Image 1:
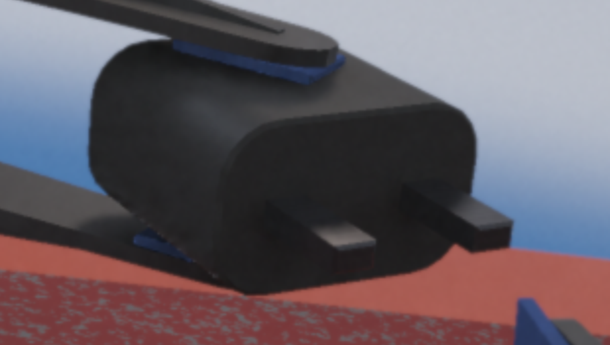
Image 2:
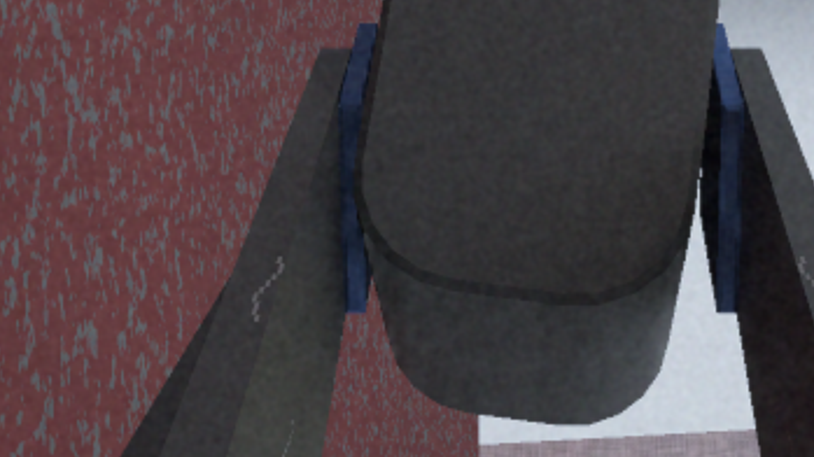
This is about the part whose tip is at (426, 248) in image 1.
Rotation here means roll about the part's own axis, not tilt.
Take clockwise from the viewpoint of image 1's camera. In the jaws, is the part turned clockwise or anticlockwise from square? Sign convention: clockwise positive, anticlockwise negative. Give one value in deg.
-8

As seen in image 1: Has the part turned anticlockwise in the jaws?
yes

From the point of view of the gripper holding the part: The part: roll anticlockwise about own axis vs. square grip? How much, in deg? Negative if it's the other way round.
-8

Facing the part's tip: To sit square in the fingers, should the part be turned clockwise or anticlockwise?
clockwise
